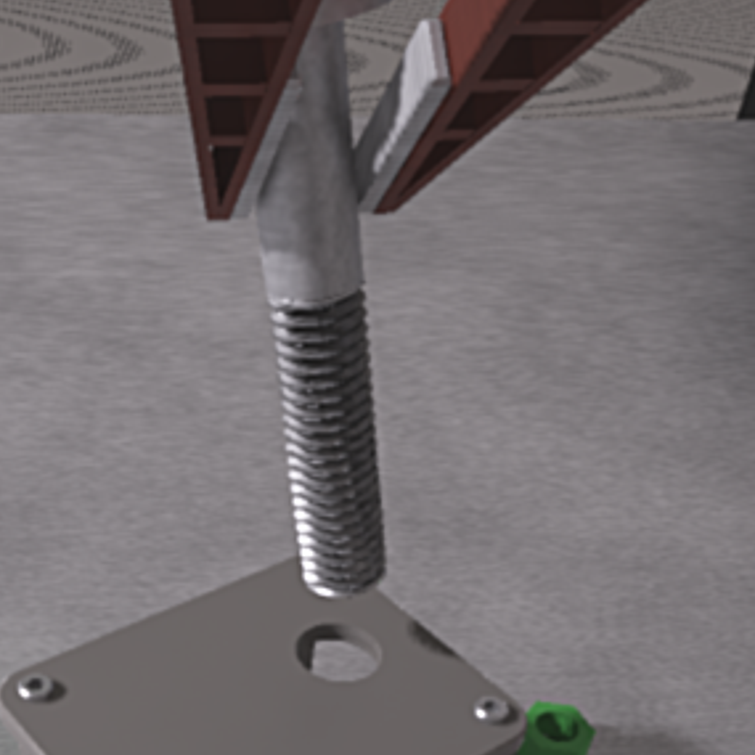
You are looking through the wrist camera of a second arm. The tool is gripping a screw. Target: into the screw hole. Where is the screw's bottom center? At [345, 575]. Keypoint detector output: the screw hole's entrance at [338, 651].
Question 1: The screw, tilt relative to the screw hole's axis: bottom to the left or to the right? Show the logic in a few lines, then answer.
Bottom at [345, 575]
50 mm back along its center line: [306, 201]
If it were straight, that would be at [400, 212]
The difference has a component of 96.3 px to the left
At about 8.96 px/mm, that's 96.3 / 8.96 = 10.7 mm
Its rear end leans asin(10.7 / 50) = 12° that way, so its bottom points to the right
Answer: right

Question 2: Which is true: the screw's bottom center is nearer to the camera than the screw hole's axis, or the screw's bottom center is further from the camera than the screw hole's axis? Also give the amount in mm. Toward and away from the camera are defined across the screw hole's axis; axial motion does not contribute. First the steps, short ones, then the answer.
Bottom at [345, 575], screw hole at [338, 651]
Gap along the axis ≈ 11.7 mm
Pushed straight in, it lands at [336, 639]
Its miss has a component of 12.0 px further from the camera
Scale that way ≈ 4.43 px/mm
Offset = 12.0 / 4.43 = 2.7 mm
Answer: further, 2.7 mm

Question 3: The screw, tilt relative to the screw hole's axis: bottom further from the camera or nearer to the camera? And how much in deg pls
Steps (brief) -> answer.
If it were straight, the screw would be seen about 53° from end-on
It's seen about 57° from end-on
Its rear end leans 57 - 53 = 4° further from the camera, so its bottom points nearer to the camera
Answer: nearer, 4°

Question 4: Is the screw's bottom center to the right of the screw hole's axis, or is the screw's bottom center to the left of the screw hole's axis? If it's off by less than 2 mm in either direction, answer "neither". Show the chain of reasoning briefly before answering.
Bottom at [345, 575], screw hole at [338, 651]
Gap along the axis ≈ 11.7 mm
Pushed straight in, it lands at [336, 639]
Its miss has a component of 3.9 px to the left
Scale that way ≈ 6.79 px/mm
Offset = 3.9 / 6.79 = 0.6 mm
Answer: neither

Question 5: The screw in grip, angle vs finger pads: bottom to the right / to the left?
right

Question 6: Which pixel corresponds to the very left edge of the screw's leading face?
[305, 577]

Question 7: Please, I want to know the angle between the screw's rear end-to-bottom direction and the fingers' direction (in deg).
50°
